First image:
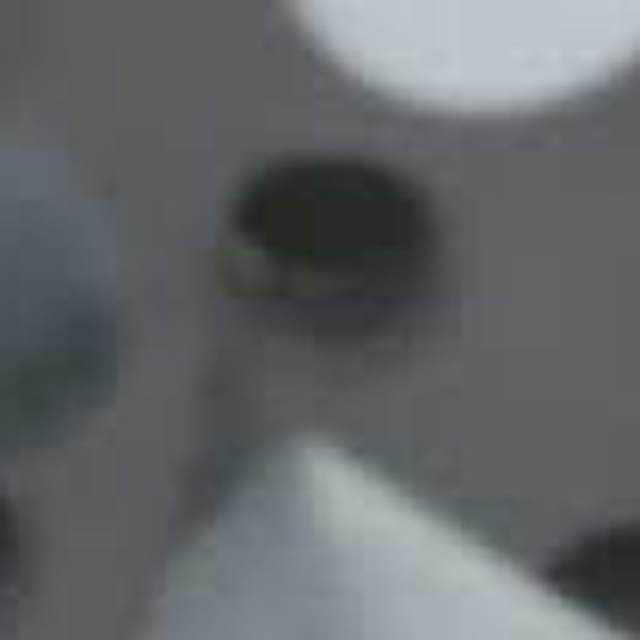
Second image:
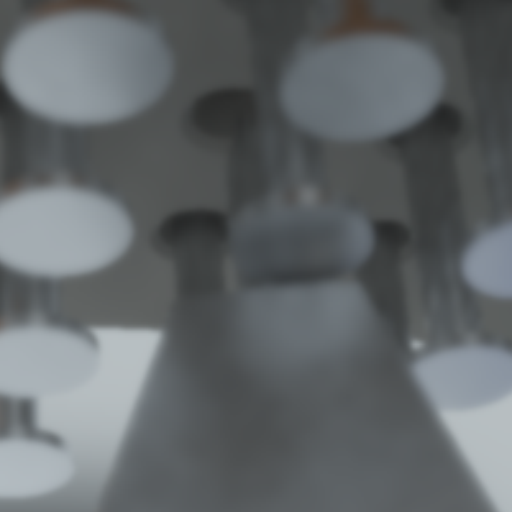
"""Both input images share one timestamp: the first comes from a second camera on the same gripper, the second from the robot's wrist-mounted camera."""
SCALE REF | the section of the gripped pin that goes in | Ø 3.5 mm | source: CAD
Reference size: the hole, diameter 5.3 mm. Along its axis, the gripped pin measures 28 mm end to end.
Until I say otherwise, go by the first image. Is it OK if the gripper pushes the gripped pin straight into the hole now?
No. Tilt the gripped pin's back end 5 deg to the right and 4 deg nearer to the camera, pivoting on its tip. Move the gripped pin 1 mm to the right. Then slide it straight in.
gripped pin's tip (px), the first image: x=279, y=272
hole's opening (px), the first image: x=327, y=266
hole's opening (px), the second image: x=231, y=121
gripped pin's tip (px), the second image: x=244, y=115
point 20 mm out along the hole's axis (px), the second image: x=255, y=388
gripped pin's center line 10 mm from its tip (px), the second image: x=259, y=232
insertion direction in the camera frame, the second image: [-0.08, -0.85, 0.52]
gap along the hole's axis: 0 mm
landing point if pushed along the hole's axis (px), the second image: x=244, y=112
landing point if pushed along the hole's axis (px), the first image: x=279, y=268
